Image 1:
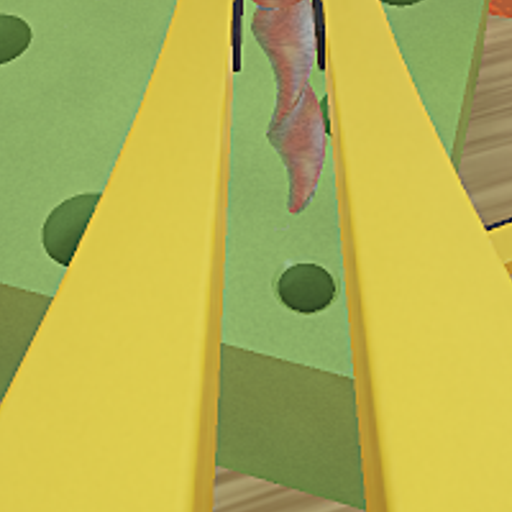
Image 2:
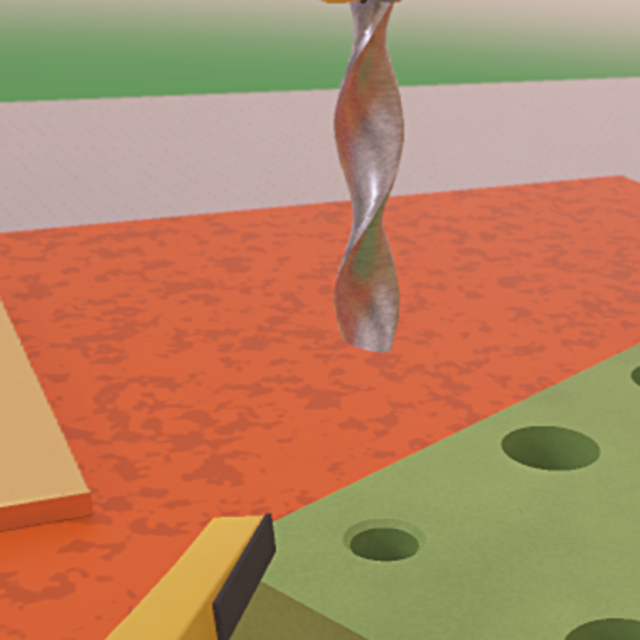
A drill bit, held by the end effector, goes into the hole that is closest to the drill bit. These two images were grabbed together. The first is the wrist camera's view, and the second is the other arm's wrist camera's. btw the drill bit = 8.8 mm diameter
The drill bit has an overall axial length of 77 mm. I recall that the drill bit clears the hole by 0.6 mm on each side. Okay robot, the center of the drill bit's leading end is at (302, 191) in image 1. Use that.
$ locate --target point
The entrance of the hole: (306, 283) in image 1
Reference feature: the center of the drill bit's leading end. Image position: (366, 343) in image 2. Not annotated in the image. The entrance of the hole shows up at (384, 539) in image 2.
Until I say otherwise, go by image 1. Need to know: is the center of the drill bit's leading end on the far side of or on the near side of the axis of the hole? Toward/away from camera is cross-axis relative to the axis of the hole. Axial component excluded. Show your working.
Image 1: lower end at (302, 191), hole at (306, 283)
Image 2: lower end at (366, 343), hole at (384, 539)
Let g be the gap along the axis, d the offset away from image 1's camera, and s the offset to the right in image 1
s ≈ -0.5 mm
In image 1 it looks 13.6 mm out along the axis: 0.57 g + 0.82 d = 13.6
In image 2 it looks 26.1 mm out along the axis: 0.85 g - 0.23 d - 0.46 s = 26.1
Solving: g = 29.4 mm, d = -3.8 mm
Answer: near side
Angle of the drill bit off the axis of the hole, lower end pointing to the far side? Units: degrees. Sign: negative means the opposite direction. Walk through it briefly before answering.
Lower end at (302, 191)
30 mm back along its center line: (286, 57)
If it were straight, that would be at (301, 51)
The difference has a component of 5.2 px to the near side
At about 5.04 px/mm, that's 5.2 / 5.04 = 1.0 mm
Its rear end leans asin(1.0 / 30) = 2° that way, so its lower end points to the far side
Answer: 2
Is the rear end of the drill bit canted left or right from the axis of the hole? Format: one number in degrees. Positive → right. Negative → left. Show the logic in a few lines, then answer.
Lower end at (302, 191)
30 mm back along its center line: (286, 57)
If it were straight, that would be at (301, 51)
The difference has a component of 14.9 px left
At about 7.26 px/mm, that's 14.9 / 7.26 = 2.1 mm
Its rear end leans asin(2.1 / 30) = 4° that way, so its lower end points right
Answer: -4
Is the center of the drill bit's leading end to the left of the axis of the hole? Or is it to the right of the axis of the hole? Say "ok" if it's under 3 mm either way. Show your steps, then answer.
Lower end at (302, 191), hole at (306, 283)
Gap along the axis ≈ 29.3 mm
Pushed straight in, it lands at (303, 302)
Its miss has a component of 3.1 px left
Scale that way ≈ 5.79 px/mm
Offset = 3.1 / 5.79 = 0.5 mm
Answer: ok
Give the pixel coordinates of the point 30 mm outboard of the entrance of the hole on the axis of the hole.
(306, 170)
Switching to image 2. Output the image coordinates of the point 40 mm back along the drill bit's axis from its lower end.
(370, 22)
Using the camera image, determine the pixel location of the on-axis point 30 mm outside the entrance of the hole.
(388, 345)
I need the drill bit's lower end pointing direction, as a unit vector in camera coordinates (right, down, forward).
[-0.07, 0.90, 0.42]
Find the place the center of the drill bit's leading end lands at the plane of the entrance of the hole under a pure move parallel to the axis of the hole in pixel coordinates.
(364, 531)
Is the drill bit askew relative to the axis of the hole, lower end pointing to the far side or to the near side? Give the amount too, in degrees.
near side, 4°
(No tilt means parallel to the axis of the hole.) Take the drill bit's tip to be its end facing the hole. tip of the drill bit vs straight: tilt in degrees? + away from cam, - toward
-4°
